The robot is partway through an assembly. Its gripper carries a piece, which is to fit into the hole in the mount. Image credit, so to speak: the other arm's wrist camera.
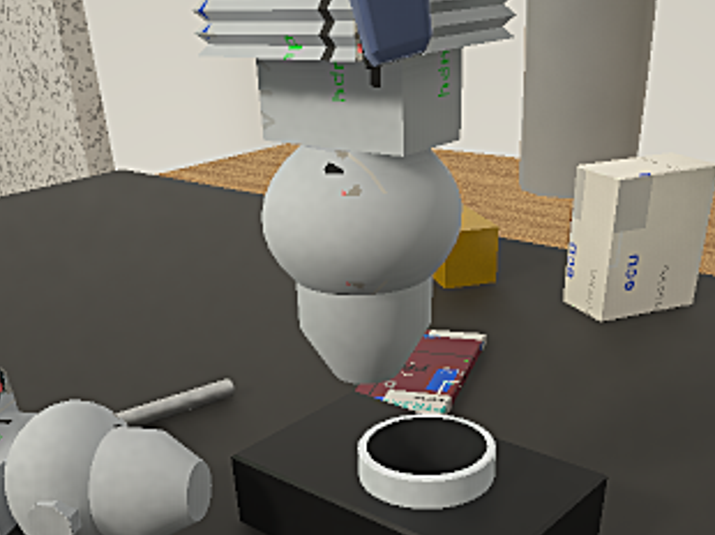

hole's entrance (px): [426, 444]
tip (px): [367, 370]
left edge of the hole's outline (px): [366, 445]
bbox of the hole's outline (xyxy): [366, 416, 487, 475]
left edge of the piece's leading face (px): [334, 370]
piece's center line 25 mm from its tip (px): [363, 261]
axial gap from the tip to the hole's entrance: 22.6 mm
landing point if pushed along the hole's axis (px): [370, 455]
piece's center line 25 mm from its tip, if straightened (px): [363, 261]
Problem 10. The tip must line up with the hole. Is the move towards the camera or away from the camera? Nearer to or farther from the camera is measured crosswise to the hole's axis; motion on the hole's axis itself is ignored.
away
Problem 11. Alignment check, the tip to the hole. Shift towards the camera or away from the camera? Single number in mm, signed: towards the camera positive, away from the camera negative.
-5.1
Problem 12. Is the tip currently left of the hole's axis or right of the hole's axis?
left
